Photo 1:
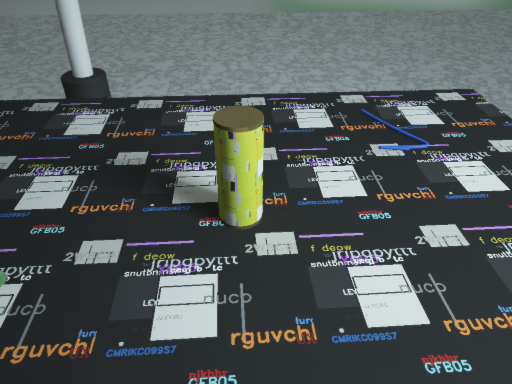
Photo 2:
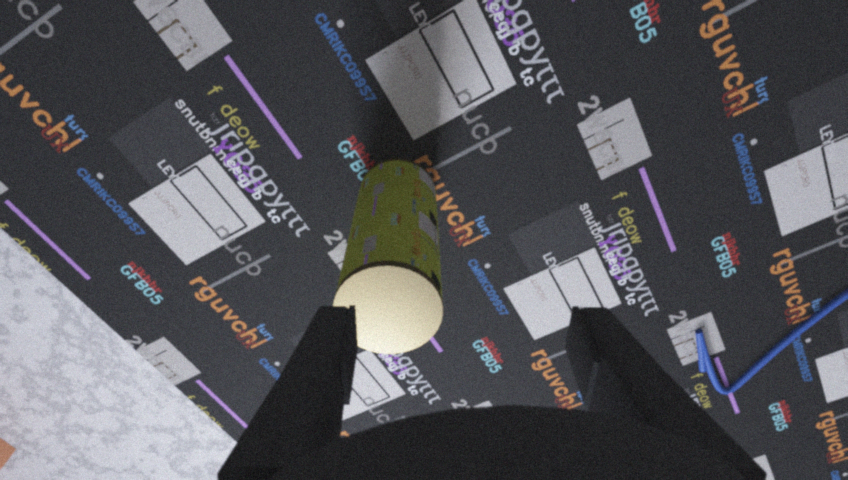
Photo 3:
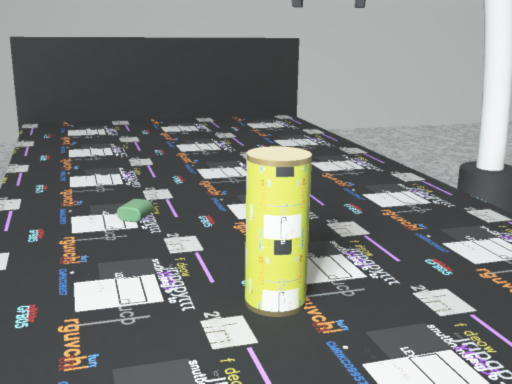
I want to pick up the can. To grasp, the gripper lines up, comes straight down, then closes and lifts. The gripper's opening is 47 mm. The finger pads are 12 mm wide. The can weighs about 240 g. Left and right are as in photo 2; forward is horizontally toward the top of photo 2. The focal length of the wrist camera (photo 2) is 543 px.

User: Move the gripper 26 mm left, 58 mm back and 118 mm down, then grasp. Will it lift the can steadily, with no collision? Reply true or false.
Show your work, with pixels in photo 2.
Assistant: Open fingertips: (335, 260) and (436, 261)
Their height above the table: 131 mm
Way in: clear.
The fingers overlap it by 3 mm from their tips.
They meet a corner or a slope.
That's too steep for friction to hold.
Answer: false

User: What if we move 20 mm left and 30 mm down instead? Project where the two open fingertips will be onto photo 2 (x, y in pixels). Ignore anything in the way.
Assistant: (295, 254) and (468, 255)

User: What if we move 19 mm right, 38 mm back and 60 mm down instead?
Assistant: (435, 301) and (568, 302)

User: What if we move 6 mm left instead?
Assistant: (328, 326) and (539, 327)

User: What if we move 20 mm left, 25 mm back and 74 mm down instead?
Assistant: (327, 249) and (456, 250)

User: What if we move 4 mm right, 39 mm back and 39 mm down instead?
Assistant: (388, 345) and (534, 346)

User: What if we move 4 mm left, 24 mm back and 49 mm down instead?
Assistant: (366, 287) and (511, 288)
